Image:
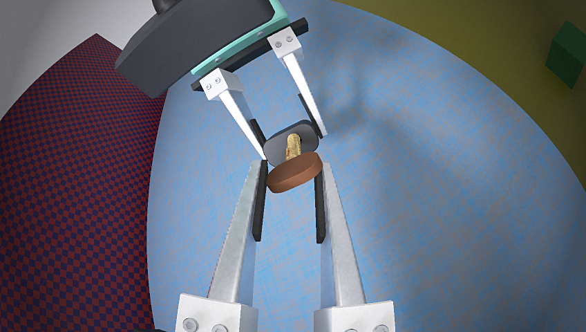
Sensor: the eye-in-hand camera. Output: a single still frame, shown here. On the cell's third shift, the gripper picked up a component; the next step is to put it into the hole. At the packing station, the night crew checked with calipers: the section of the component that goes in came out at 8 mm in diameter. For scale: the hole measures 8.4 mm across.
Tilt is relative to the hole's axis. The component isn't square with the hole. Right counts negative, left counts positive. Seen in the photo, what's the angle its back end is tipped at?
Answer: -4°
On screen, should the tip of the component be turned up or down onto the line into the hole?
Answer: down
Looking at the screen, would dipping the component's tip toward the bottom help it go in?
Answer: Yes
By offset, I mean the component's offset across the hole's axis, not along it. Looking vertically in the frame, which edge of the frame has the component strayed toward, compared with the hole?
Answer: The top edge
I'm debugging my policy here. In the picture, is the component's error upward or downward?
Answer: Upward
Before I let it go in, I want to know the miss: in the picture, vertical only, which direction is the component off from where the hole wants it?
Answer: Up
